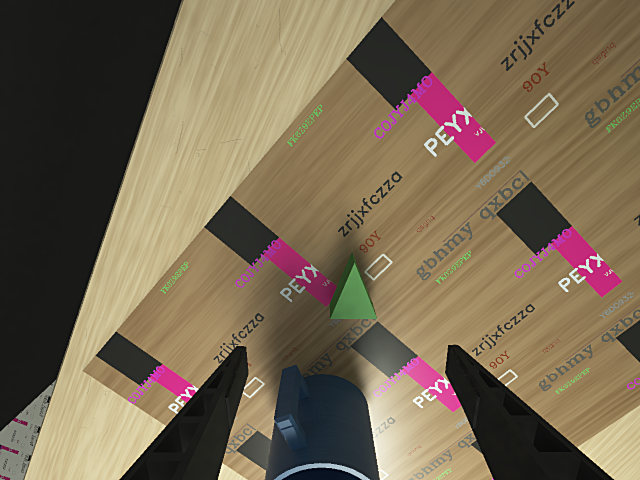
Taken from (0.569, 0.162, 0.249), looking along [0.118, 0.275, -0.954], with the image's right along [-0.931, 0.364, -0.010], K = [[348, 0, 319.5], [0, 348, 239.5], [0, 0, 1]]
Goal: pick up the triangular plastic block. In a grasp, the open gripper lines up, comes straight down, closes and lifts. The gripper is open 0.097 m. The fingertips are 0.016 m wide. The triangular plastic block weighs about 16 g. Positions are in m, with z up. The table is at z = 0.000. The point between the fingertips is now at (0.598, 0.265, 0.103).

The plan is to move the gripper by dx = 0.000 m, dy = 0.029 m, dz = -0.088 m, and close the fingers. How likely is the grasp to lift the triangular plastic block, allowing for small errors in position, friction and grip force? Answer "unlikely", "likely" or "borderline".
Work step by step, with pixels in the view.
Open fingertips: (287, 318) and (416, 317)
Their height above the table: 0.016 m
Way in: clear.
The fingers overlap it by 0.008 m from their tips.
Width at the pads: 0.033 m
Once gripped, the pads press on it head-on.
Weight: about 16 g
Center of mass: (352, 293), 0.014 m horizontally from the middle of where it's gripped
The pads can hold that.
Answer: likely

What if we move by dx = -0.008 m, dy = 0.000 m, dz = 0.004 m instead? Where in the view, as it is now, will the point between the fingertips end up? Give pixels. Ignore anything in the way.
(363, 360)

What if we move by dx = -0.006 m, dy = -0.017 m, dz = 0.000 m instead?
(346, 326)
